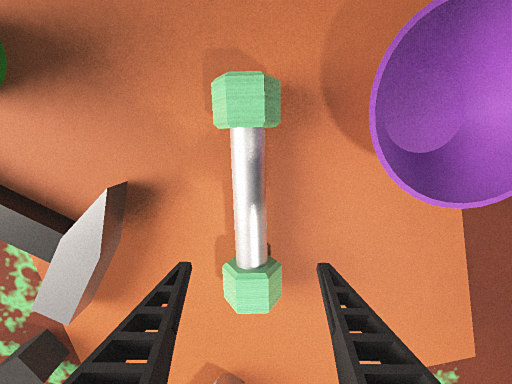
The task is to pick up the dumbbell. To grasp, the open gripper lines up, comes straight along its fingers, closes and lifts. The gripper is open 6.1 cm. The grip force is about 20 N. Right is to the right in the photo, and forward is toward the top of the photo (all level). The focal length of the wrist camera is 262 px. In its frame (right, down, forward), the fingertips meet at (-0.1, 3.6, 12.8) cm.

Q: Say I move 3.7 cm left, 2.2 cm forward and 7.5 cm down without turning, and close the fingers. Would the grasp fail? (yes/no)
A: yes

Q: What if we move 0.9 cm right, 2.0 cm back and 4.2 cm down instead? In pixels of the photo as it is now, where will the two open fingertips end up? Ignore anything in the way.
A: (222, 261) and (314, 261)

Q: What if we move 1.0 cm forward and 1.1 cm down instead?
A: (196, 235) and (312, 236)

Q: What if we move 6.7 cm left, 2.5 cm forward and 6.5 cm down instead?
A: (117, 187) and (203, 188)

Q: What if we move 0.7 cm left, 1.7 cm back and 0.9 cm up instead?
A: (173, 308) and (304, 309)

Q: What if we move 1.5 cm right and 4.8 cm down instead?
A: (231, 230) and (323, 230)
